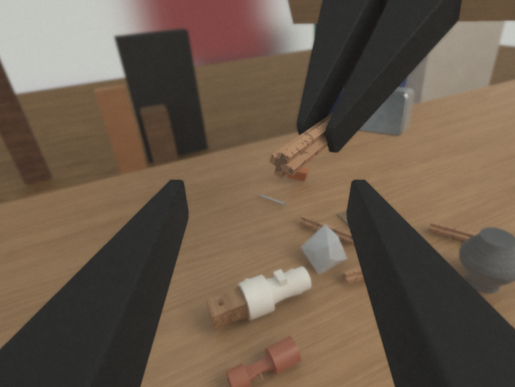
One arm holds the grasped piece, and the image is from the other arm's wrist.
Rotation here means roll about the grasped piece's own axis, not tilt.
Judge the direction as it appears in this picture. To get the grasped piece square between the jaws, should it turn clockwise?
No
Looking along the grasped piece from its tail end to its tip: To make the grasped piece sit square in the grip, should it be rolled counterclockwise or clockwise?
Clockwise
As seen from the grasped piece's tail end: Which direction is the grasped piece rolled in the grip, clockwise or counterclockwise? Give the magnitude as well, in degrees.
Counterclockwise, 23 deg
